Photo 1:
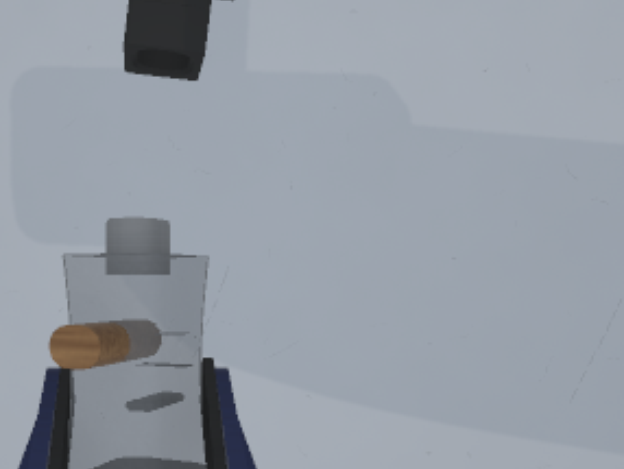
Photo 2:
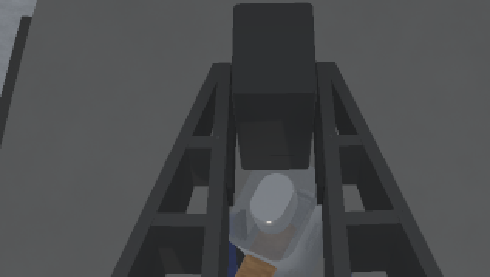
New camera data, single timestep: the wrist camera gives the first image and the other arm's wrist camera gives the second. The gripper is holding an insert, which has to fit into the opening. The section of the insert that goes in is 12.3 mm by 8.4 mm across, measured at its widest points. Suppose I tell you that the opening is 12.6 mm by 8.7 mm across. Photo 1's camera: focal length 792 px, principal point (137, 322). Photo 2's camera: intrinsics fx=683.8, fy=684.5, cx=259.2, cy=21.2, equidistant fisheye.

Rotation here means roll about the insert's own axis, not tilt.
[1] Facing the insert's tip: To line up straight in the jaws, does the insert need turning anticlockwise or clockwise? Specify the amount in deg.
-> anticlockwise, 27°
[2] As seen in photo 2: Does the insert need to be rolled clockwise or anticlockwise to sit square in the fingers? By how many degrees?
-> anticlockwise, 27°
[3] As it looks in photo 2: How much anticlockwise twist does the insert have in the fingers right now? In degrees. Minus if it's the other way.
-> -27
